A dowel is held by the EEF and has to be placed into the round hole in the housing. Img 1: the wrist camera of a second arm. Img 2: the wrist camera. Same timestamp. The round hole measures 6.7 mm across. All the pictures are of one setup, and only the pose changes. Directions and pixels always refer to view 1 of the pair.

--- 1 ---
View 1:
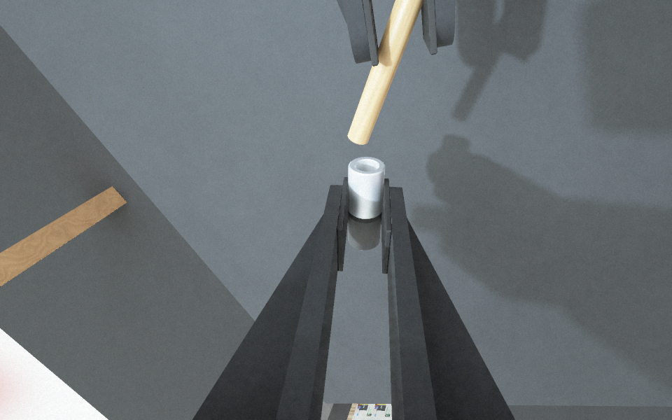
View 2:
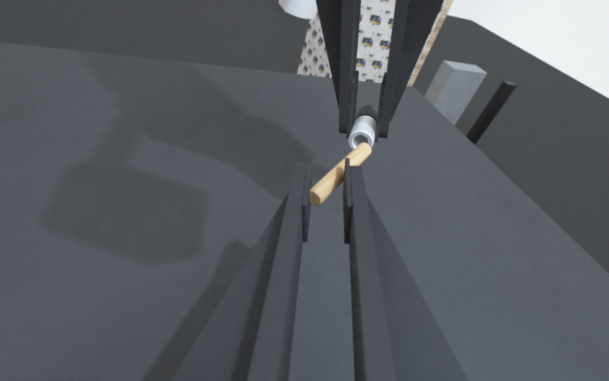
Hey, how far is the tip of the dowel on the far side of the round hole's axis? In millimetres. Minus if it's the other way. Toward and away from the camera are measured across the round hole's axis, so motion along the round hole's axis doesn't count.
-2.0

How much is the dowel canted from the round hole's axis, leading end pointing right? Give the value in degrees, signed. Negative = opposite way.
-18
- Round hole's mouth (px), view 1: (366, 165)
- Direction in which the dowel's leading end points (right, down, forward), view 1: [-0.29, 0.75, 0.60]

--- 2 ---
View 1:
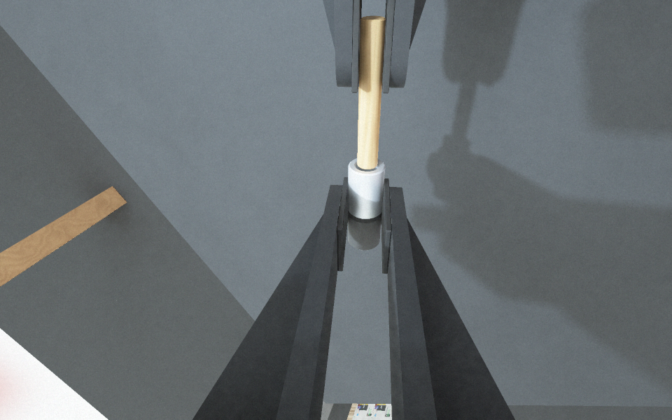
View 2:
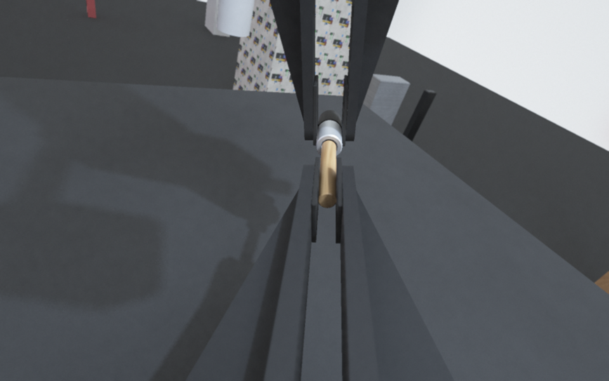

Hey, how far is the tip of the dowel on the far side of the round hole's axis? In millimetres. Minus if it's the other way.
-0.2

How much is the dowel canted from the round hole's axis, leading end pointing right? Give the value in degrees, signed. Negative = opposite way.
0
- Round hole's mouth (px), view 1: (366, 165)
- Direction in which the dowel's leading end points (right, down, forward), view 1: [0.02, 0.80, 0.59]

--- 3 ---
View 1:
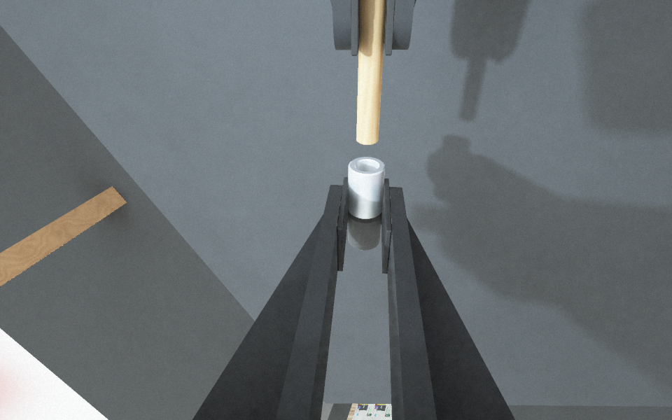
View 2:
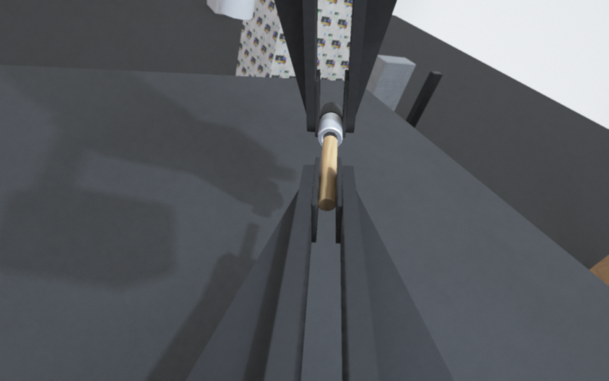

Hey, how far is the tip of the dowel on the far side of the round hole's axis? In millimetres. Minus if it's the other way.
-4.0

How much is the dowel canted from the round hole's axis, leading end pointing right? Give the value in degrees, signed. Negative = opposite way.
0
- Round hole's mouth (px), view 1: (366, 165)
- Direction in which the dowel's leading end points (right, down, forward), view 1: [0.01, 0.83, 0.55]
